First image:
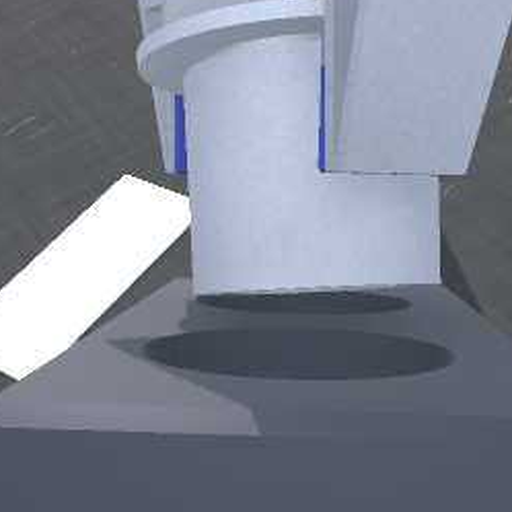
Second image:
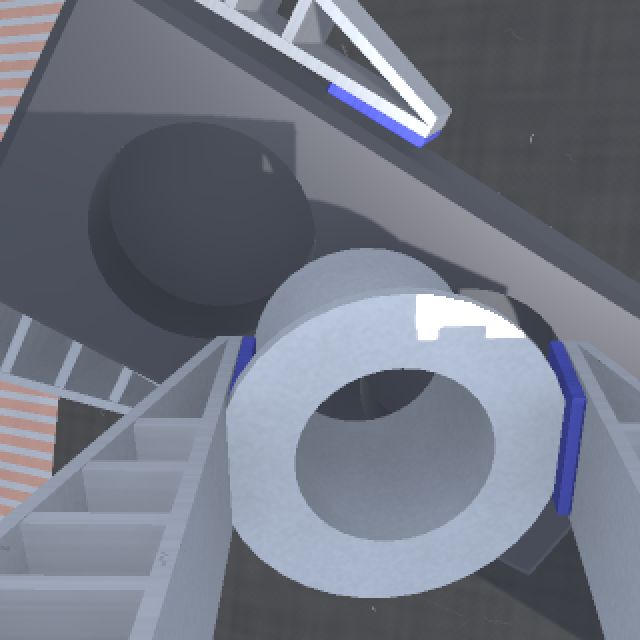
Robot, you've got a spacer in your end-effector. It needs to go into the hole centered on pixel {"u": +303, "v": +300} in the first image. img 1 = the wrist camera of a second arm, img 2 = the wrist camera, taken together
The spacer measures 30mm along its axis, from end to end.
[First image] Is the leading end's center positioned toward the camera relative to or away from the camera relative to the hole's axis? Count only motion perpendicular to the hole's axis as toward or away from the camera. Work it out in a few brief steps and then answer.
The first image: leading end at (316, 290), hole at (303, 300)
The second image: leading end at (361, 349), hole at (463, 385)
Let g be the gap along the axis, d the offset away from the first image's camera, and s the offset to the right in the first image
s ≈ 1.7 mm
In the first image it looks 1.4 mm out along the axis: 0.99 g + 0.11 d = 1.4
In the second image it looks -13.8 mm across the axis (right is positive): 0.71 d - 0.7 s = -13.8
Solving: g = 3.4 mm, d = -17.8 mm
Answer: toward

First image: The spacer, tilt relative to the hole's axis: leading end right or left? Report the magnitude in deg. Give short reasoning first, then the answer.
Leading end at (316, 290)
30 mm back along its center line: (307, 51)
If it were straight, that would be at (324, 45)
The difference has a component of 16.5 px left
At about 8.0 px/mm, that's 16.5 / 8.0 = 2.1 mm
Its back end leans asin(2.1 / 30) = 4° that way, so its leading end points right
Answer: right, 4 degrees

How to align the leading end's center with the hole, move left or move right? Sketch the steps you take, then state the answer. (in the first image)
Leading end at (316, 290), hole at (303, 300)
Gap along the axis ≈ 3.4 mm
Pushed straight in, it lands at (315, 315)
Its miss has a component of 12.4 px right
Scale that way ≈ 7.14 px/mm
Offset = 12.4 / 7.14 = 1.7 mm
Answer: left

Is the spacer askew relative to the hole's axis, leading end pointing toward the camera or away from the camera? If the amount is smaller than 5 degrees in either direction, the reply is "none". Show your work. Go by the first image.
If it were straight, the spacer would be seen about 84° from end-on
It's seen about 91° from end-on
Its back end leans 91 - 84 = 7° away from the camera, so its leading end points toward the camera
Answer: toward
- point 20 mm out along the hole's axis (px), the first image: (307, 161)
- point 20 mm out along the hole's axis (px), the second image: (477, 453)
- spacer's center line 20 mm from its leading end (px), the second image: (383, 416)
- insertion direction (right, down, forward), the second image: [-0.02, -0.46, 0.89]
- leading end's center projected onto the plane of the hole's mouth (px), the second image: (361, 340)

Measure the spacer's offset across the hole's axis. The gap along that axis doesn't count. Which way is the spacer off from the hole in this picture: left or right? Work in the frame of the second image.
left

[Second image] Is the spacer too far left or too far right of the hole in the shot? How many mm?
Left, 14.9 mm
